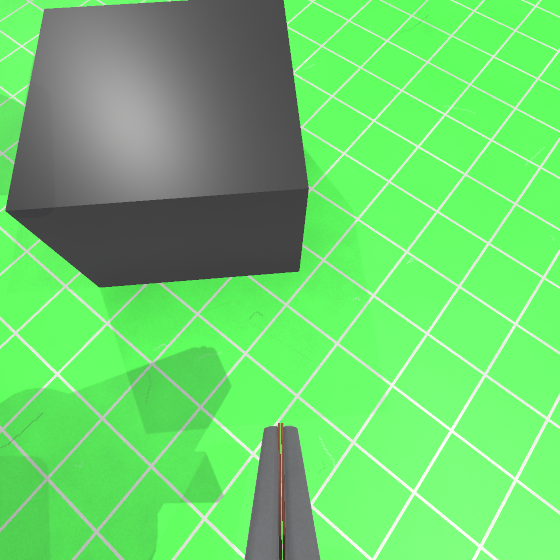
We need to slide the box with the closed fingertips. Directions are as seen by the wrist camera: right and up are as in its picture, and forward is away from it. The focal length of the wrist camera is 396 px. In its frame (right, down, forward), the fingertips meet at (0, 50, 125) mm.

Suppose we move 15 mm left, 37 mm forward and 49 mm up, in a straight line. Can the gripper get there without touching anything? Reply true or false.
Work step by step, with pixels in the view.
Path of the gripper's tip: (280, 438) to (244, 283)
Height above the table: 41 mm to 24 mm
Nothing is in the way.
Answer: true
